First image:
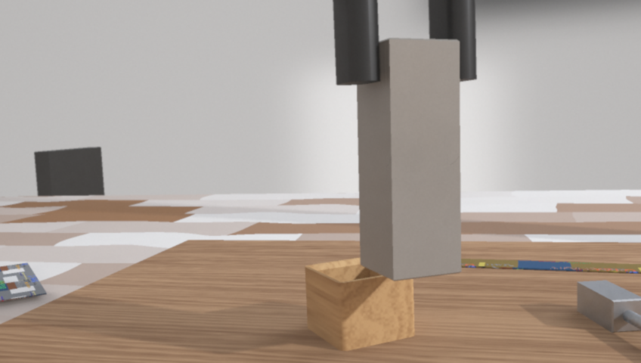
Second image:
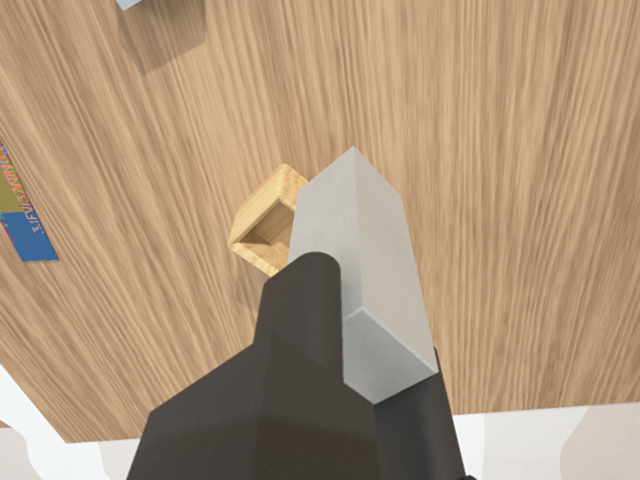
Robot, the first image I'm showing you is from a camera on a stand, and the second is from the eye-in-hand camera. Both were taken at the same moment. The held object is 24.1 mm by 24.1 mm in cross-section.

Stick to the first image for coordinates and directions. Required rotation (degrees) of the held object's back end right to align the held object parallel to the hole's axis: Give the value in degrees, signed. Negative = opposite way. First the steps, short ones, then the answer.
Tip at (409, 269)
50 mm back along its center line: (406, 116)
If it were straight, that would be at (404, 116)
The difference has a component of 2.1 px right
At about 3.15 px/mm, that's 2.1 / 3.15 = 0.7 mm
Its back end leans asin(0.7 / 50) = 1° that way, so its tip points left
=> -1

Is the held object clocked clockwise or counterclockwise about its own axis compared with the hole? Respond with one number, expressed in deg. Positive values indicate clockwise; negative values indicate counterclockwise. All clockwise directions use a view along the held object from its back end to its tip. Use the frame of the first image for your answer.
4

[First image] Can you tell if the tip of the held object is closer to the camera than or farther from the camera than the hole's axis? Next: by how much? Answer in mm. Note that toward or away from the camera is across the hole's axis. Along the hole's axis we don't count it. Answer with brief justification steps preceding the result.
The first image: tip at (409, 269), hole at (357, 268)
The second image: tip at (349, 192), hole at (283, 244)
Let g be the gap along the axis, d the offset away from the first image's camera, and s the offset to the right in the first image
s ≈ 18.1 mm
In the first image it looks -0.9 mm out along the axis: 0.97 g + 0.24 d - 0.01 s = -0.9
In the second image it looks 19.3 mm across the axis (right is positive): -0.9 d - 0.43 s = 19.3
Solving: g = 6.7 mm, d = -30.1 mm
=> 30.1 mm closer

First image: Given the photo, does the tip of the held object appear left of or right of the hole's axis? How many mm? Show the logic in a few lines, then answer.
Tip at (409, 269), hole at (357, 268)
Gap along the axis ≈ 6.6 mm
Pushed straight in, it lands at (409, 289)
Its miss has a component of 51.4 px right
Scale that way ≈ 2.84 px/mm
Offset = 51.4 / 2.84 = 18.1 mm
=> 18.1 mm right

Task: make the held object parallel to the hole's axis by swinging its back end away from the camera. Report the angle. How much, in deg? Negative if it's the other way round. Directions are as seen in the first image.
-1

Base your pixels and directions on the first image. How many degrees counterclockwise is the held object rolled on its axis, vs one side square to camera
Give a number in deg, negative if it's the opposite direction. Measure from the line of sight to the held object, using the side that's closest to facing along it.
29
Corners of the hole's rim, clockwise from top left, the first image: (314, 266), (369, 258), (402, 270), (343, 280)
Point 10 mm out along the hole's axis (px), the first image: (356, 242)
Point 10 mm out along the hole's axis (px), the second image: (281, 260)
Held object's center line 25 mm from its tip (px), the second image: (350, 235)
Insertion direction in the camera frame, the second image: [0.02, -0.58, 0.81]
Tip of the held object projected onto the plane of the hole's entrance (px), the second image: (348, 183)
